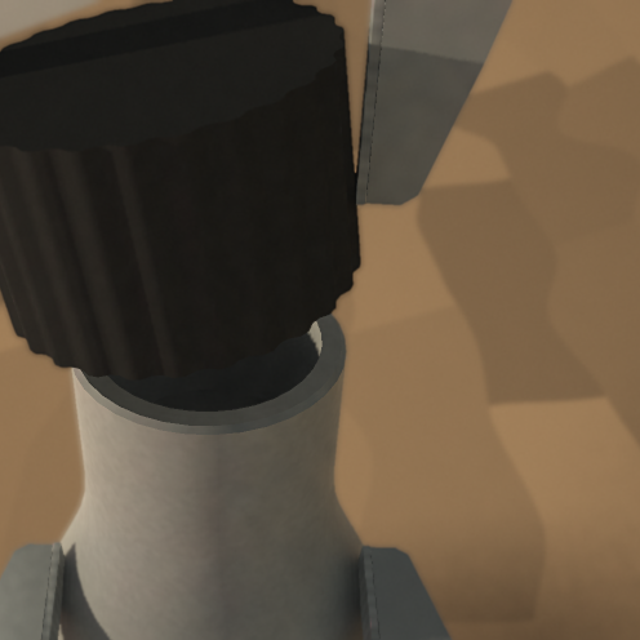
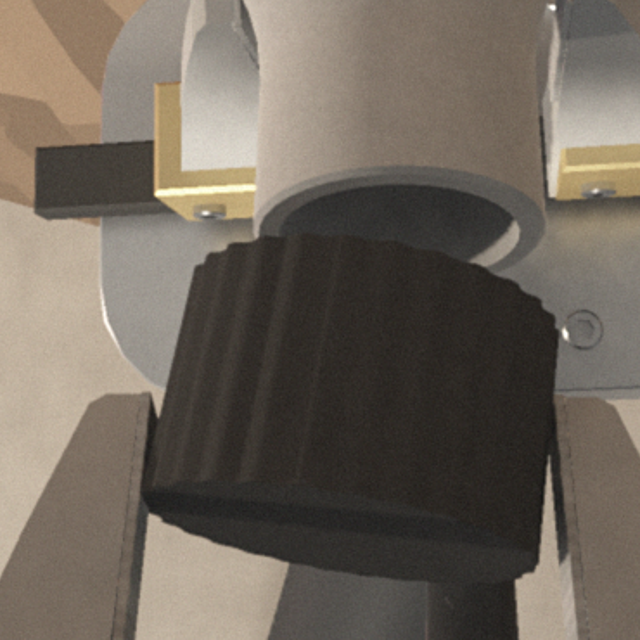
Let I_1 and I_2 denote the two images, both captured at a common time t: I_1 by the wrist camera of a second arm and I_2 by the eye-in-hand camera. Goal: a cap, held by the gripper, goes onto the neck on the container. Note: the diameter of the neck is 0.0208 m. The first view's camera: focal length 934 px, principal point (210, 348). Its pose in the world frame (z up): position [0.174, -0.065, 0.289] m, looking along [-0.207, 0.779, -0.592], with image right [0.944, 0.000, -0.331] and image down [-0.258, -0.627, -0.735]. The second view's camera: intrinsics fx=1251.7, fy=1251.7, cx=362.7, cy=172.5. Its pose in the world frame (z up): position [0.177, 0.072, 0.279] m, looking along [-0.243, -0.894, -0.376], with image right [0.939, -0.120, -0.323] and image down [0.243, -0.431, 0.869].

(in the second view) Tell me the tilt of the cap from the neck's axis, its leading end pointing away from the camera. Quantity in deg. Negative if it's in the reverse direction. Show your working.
If it were straight, the cap would be seen about 69° from end-on
It's seen about 69° from end-on
Its tail end leans 69 - 69 = 0°
Final answer: 0
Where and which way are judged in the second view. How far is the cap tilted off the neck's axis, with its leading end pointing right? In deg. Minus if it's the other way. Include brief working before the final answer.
Leading end at (373, 314)
10 mm back along its center line: (350, 456)
If it were straight, that would be at (373, 458)
The difference has a component of 23.1 px left
At about 15.34 px/mm, that's 23.1 / 15.34 = 1.5 mm
Its tail end leans asin(1.5 / 10) = 9° that way, so its leading end points right
Final answer: 9
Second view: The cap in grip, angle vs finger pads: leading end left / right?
right
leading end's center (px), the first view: (182, 268)
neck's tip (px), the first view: (208, 336)
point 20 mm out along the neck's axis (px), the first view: (205, 78)
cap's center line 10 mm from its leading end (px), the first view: (155, 139)
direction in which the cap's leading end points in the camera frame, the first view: [0.16, 0.80, 0.58]
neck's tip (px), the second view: (399, 237)
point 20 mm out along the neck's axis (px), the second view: (401, 524)
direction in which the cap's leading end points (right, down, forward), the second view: [0.15, -0.88, 0.45]
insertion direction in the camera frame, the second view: [0.00, -0.89, 0.46]
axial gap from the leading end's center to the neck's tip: 5.8 mm
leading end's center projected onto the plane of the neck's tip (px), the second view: (373, 236)
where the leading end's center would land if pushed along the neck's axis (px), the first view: (184, 334)
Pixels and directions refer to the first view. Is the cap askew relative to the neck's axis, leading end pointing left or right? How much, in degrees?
right, 9°
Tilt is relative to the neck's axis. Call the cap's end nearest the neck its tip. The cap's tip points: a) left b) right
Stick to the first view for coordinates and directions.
b
